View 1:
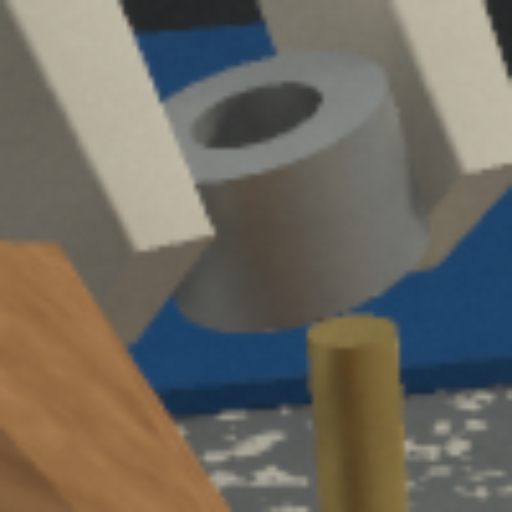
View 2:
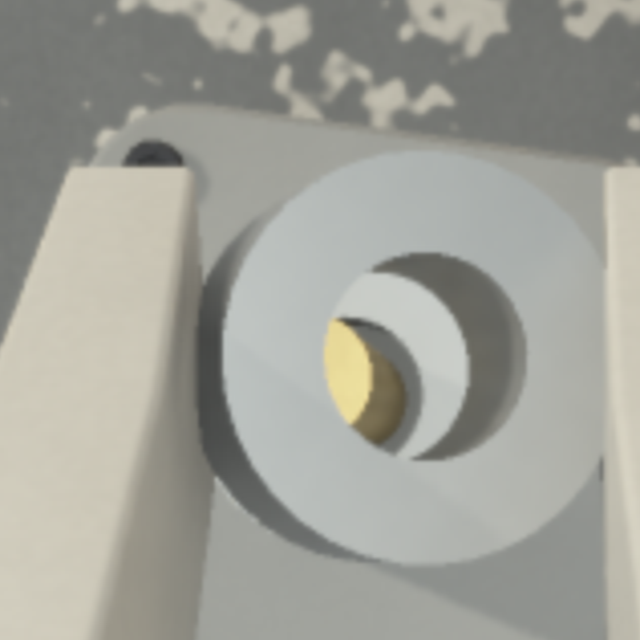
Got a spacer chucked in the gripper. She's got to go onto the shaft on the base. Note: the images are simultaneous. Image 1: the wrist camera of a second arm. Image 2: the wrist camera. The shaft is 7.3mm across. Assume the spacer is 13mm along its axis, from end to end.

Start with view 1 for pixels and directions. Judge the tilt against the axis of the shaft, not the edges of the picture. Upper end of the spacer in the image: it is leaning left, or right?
left

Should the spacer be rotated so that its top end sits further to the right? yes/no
yes

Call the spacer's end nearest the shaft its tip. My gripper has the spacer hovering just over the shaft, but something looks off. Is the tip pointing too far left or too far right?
Too far right.

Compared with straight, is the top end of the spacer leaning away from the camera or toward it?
Toward

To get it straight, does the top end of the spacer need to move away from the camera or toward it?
Away

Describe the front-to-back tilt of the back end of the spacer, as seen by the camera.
Leaning toward the camera

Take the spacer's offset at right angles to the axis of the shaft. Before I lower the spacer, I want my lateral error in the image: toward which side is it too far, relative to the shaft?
The left.

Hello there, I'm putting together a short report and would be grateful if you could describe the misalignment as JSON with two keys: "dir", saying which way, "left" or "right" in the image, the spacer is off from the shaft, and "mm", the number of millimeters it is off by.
{"dir": "left", "mm": 4}

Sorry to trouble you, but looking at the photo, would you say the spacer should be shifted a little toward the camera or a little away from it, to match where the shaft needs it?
away

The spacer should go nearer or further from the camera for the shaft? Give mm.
Further, 2 mm.

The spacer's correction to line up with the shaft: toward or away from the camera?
Away
